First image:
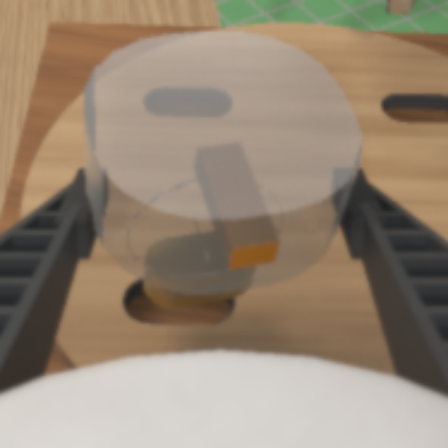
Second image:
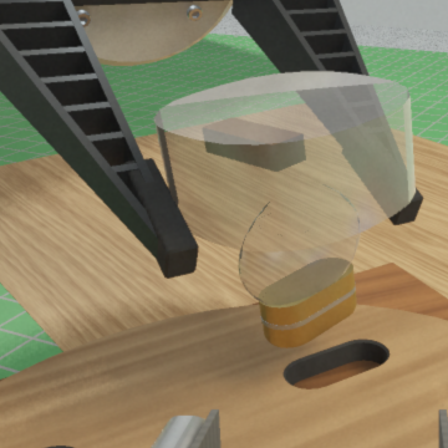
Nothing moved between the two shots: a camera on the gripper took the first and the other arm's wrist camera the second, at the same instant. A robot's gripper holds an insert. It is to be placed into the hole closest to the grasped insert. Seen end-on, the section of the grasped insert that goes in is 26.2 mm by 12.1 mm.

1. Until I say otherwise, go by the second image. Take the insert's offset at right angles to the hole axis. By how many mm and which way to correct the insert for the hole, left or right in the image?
6 mm right

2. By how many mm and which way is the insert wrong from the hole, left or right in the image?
6 mm left

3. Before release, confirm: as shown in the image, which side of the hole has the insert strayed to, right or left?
Left

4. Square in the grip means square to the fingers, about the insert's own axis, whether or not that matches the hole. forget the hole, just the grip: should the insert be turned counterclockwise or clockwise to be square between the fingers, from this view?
clockwise

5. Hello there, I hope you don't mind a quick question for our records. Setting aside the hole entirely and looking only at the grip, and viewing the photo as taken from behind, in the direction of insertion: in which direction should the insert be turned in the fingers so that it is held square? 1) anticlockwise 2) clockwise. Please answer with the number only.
2

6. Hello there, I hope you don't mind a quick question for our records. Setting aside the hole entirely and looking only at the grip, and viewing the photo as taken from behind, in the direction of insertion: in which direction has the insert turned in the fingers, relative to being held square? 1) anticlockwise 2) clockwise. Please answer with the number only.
1

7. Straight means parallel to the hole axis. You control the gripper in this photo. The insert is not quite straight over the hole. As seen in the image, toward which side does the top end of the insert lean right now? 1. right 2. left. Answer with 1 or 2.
2

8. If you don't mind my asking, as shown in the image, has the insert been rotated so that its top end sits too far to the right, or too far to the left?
Its top end sits 4° too far to the left.

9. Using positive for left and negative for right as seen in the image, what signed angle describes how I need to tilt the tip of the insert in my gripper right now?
4°

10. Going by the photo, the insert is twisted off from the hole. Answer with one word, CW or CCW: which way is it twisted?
CCW
